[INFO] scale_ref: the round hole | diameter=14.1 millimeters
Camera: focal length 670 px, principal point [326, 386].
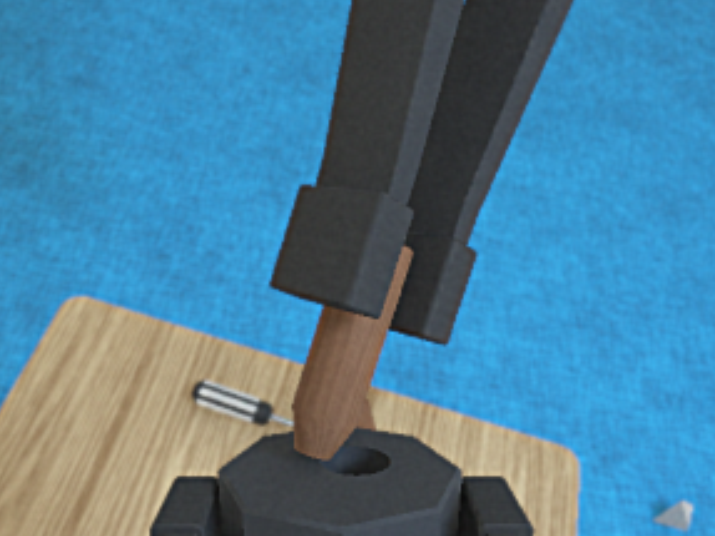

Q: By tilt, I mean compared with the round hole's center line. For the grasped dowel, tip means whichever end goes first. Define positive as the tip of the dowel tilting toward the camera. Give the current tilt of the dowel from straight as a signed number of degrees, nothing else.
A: 14
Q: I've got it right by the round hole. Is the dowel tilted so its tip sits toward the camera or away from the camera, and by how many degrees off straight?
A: Tip toward the camera, 14°
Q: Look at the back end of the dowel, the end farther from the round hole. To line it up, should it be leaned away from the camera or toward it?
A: Toward it
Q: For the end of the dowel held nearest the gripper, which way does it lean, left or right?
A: right
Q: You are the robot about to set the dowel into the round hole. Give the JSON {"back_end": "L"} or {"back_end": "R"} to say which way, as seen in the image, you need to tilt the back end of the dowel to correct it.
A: {"back_end": "L"}
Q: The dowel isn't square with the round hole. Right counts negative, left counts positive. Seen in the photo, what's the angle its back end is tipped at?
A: -17°
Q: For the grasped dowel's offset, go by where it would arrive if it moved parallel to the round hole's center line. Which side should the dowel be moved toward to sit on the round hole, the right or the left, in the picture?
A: right
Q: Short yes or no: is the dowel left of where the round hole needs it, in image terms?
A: Yes
